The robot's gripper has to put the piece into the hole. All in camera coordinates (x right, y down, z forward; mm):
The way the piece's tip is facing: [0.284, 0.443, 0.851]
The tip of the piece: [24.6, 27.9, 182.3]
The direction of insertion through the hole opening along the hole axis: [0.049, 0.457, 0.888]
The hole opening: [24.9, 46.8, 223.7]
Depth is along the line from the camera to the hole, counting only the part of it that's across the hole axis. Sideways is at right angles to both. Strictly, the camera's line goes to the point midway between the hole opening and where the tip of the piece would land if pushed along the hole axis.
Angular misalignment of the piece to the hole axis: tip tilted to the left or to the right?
Right

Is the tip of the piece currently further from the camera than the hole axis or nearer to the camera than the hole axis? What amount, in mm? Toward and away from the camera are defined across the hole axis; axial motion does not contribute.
Nearer, 1.6 mm

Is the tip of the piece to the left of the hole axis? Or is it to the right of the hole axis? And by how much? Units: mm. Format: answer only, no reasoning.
Right, 2.4 mm
